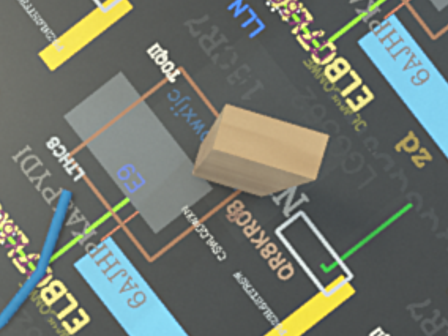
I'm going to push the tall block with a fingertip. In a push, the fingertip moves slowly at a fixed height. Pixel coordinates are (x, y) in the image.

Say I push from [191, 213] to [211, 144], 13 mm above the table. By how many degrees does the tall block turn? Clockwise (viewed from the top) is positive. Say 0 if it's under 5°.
40
